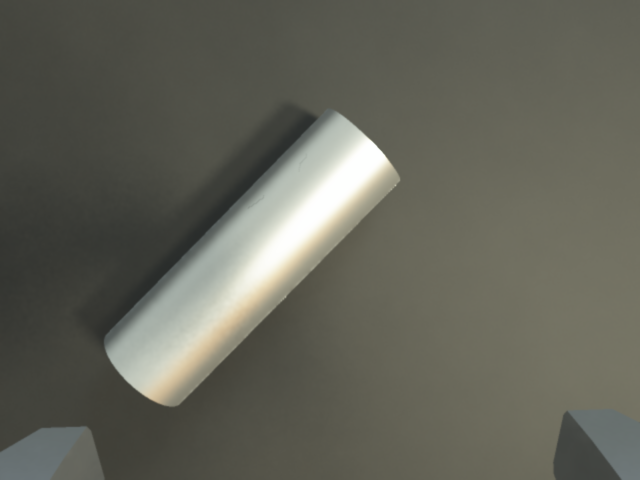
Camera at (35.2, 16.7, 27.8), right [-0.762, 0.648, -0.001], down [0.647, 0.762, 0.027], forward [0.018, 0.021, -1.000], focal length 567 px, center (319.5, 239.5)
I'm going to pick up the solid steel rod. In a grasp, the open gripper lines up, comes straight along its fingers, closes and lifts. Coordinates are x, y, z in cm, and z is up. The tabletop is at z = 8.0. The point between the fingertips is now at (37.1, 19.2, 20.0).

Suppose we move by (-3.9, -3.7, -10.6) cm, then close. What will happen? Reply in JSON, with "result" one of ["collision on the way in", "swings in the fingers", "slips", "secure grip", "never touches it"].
{"result": "slips"}
